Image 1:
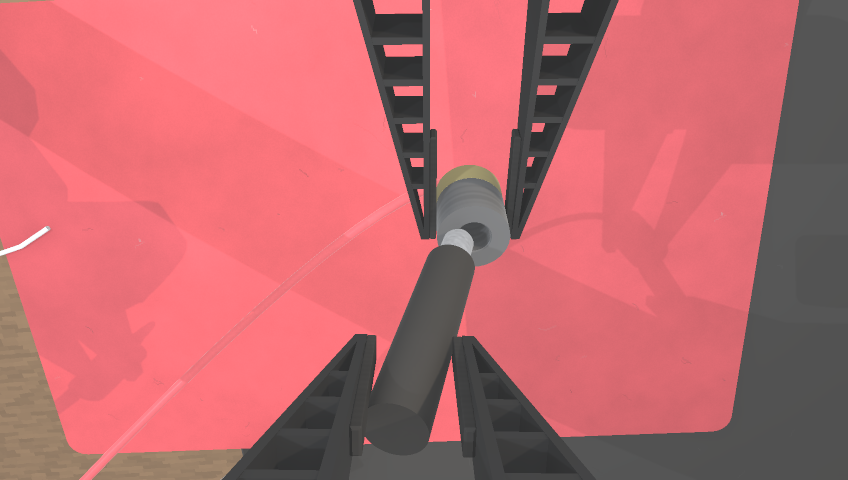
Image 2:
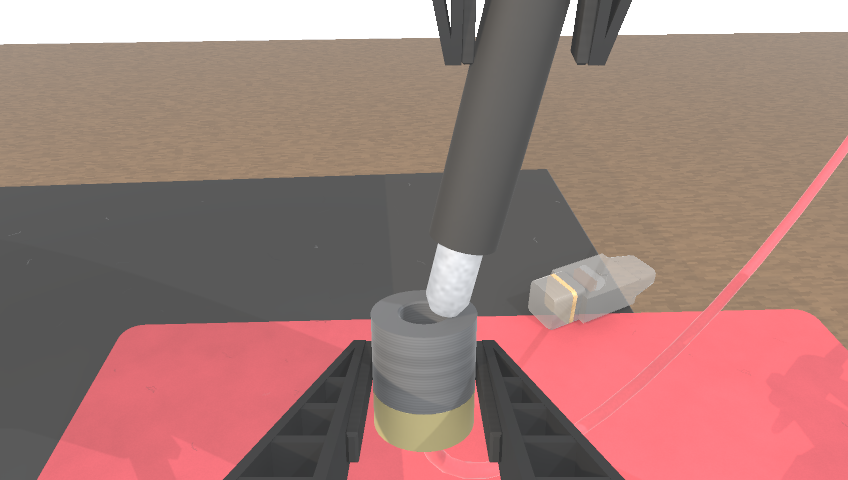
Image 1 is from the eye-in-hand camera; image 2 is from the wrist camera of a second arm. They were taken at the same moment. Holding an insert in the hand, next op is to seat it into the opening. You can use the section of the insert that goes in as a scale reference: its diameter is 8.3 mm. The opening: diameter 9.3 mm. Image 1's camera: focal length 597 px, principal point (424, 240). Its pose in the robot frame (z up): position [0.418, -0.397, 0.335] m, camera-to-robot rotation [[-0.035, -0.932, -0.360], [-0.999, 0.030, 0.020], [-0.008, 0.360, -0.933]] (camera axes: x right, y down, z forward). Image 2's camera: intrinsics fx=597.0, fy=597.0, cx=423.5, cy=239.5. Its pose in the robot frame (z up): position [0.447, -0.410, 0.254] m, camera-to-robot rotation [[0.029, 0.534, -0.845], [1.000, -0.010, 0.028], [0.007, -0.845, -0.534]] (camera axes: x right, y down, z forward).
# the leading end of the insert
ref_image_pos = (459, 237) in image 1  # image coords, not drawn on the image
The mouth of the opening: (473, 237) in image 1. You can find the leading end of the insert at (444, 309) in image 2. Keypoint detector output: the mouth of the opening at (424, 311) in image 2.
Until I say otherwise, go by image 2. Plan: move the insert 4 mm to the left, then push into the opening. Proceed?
Not yet. Tilt the insert's rear end 12.5° to the left and 4.1° away from the viewer, pivoting on its tip. Then make that move, and guide it straight in.
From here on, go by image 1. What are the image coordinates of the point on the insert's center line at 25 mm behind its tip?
(442, 288)
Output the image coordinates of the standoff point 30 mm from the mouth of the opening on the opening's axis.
(482, 309)
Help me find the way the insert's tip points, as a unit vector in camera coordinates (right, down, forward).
[0.22, -0.49, 0.85]
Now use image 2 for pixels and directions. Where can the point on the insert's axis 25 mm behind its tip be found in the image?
(477, 185)
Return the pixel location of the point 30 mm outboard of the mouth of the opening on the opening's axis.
(424, 154)
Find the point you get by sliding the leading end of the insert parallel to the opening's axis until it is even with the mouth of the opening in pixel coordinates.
(444, 312)
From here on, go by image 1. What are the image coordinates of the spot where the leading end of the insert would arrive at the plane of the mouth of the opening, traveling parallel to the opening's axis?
(459, 236)
